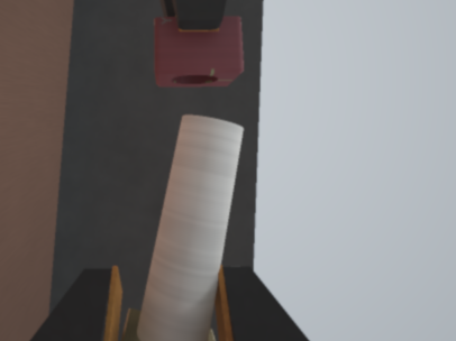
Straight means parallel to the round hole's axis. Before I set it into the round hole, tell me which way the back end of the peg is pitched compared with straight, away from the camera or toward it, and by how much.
Toward the camera by 4°
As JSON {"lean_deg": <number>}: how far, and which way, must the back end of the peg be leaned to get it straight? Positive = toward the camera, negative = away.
{"lean_deg": -4}
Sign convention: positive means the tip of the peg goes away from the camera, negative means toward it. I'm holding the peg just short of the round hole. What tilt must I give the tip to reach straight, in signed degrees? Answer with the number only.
-4
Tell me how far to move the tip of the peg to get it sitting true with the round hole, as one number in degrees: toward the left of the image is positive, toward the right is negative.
13°
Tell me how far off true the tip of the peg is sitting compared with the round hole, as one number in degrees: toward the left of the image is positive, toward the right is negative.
-13°
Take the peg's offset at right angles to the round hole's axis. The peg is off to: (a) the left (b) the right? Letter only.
b
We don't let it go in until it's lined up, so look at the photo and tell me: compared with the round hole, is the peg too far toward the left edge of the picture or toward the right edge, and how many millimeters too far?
Toward the right edge, 6 mm
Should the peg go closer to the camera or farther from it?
Farther
